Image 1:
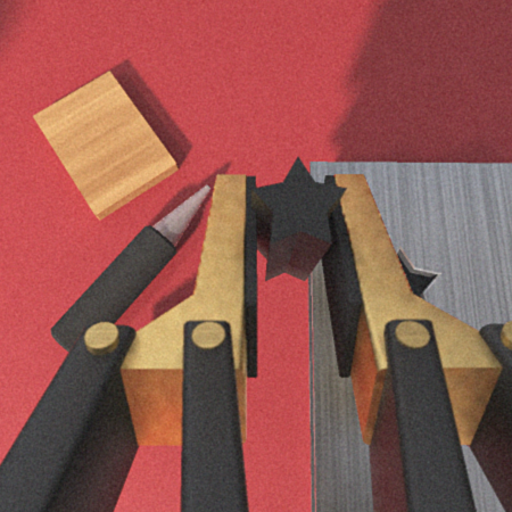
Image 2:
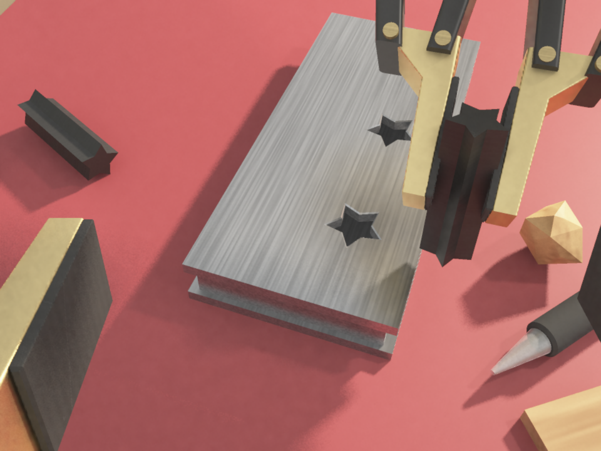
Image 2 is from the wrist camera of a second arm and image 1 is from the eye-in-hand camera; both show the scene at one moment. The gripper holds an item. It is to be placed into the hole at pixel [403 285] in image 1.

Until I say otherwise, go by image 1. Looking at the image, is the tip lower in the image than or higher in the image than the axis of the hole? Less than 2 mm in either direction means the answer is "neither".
higher
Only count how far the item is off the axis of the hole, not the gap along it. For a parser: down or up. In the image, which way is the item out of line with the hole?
up
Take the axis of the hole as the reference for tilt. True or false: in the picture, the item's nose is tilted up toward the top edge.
True
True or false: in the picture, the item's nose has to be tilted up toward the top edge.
False
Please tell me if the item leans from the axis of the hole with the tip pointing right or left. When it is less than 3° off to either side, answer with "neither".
neither
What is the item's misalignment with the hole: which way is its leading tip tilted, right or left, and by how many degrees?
Left, 2 degrees
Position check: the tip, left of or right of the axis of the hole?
left
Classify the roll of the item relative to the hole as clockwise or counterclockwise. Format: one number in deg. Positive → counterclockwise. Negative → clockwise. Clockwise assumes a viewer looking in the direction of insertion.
2
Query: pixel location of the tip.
(284,254)
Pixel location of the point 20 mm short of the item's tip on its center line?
(289,238)
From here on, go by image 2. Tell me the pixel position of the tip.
(446,248)
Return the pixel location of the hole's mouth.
(355,224)
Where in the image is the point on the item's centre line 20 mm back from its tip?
(457,201)
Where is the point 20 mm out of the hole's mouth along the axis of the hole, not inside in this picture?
(360,184)
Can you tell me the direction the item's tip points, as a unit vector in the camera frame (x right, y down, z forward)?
[-0.01, 0.72, 0.70]
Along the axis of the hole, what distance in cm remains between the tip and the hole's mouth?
0.73 cm
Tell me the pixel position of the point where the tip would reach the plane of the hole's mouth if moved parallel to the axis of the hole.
(442,262)
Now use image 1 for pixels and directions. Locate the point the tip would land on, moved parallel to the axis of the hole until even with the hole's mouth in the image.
(283,261)
